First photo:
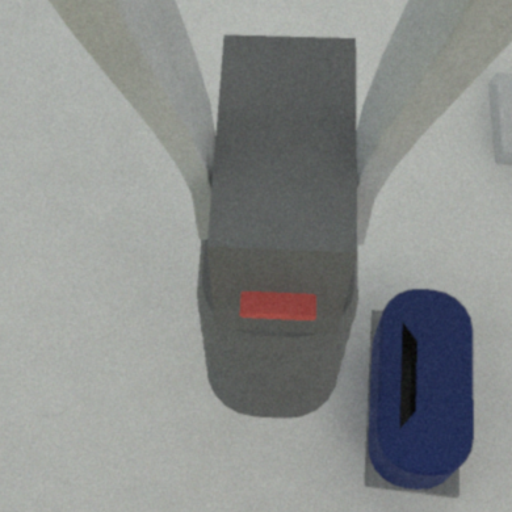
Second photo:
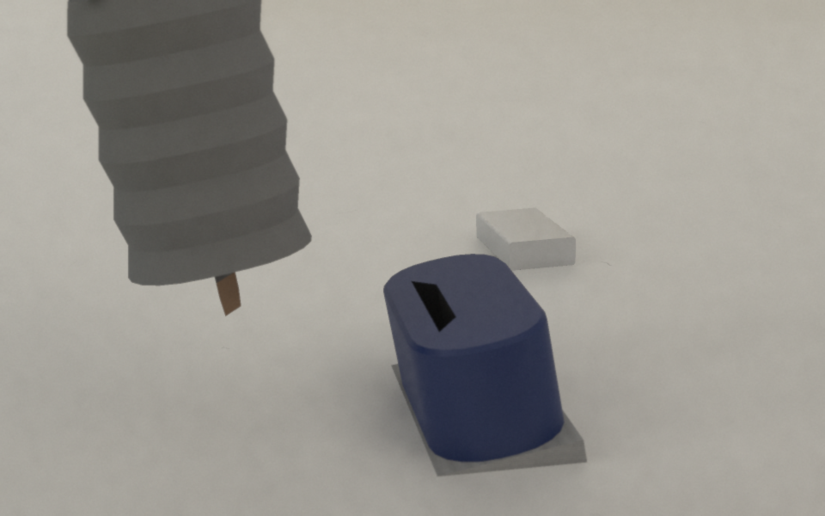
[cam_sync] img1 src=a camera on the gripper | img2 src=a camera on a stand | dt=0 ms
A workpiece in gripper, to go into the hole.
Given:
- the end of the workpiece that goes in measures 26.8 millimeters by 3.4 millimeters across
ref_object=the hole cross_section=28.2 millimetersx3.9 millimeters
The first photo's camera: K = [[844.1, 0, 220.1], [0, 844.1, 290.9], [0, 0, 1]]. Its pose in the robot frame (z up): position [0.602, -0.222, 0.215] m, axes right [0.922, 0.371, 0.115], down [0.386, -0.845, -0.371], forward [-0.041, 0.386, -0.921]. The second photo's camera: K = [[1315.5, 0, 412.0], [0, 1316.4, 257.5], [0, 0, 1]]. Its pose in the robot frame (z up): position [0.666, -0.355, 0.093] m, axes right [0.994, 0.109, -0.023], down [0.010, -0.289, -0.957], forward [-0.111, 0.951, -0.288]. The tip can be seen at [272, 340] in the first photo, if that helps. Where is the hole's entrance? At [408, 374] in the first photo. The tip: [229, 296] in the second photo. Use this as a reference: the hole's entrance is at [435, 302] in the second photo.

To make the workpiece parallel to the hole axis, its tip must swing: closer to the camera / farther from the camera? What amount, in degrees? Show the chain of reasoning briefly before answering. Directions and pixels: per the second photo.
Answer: If it were straight, the workpiece would be seen about 72° from end-on
It's seen about 74° from end-on
Its tail end leans 74 - 72 = 2° farther from the camera, so its tip points closer to the camera
So: 2 deg farther

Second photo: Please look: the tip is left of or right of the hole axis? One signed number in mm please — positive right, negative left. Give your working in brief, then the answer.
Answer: Tip at [229, 296], hole at [435, 302]
Gap along the axis ≈ 8.6 mm
Pushed straight in, it lands at [240, 342]
Its miss has a component of 198.3 px left
Scale that way ≈ 5.83 px/mm
Offset = 198.3 / 5.83 = 34.0 mm
So: -34.0

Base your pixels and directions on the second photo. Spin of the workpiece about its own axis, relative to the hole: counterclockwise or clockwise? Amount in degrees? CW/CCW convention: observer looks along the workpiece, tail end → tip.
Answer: 3 deg counterclockwise

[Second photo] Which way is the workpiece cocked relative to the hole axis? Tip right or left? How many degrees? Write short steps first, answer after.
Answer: Tip at [229, 296]
30 mm back along its center line: [189, 123]
If it were straight, that would be at [187, 125]
The difference has a component of 2.0 px right
At about 6.18 px/mm, that's 2.0 / 6.18 = 0.3 mm
Its tail end leans asin(0.3 / 30) = 1° that way, so its tip points left
So: 1 deg left
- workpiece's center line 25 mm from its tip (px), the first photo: [275, 297]
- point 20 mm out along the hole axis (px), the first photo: [422, 348]
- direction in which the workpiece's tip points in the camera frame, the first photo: [0.03, 0.42, 0.91]
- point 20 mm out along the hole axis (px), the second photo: [413, 192]
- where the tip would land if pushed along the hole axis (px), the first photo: [272, 351]
